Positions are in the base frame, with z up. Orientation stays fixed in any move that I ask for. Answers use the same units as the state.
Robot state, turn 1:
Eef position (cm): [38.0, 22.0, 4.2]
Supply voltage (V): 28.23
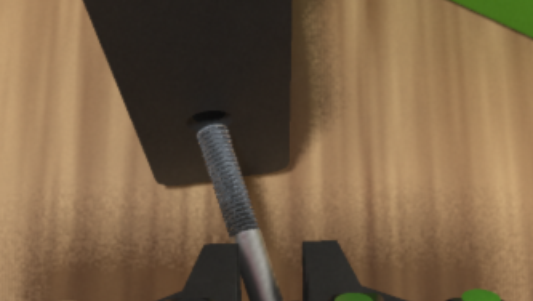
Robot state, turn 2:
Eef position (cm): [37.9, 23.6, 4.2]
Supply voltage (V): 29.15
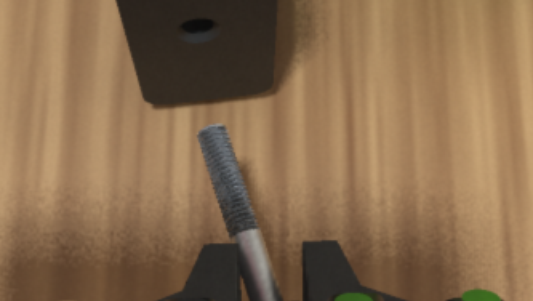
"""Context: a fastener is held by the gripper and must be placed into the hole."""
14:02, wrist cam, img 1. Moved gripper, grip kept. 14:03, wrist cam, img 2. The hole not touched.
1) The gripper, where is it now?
[37.9, 23.6, 4.2]
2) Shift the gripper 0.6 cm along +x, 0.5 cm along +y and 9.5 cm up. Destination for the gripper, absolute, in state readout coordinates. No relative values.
[38.5, 24.1, 13.7]
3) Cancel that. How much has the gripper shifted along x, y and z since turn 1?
[-0.1, 1.6, 0.0]
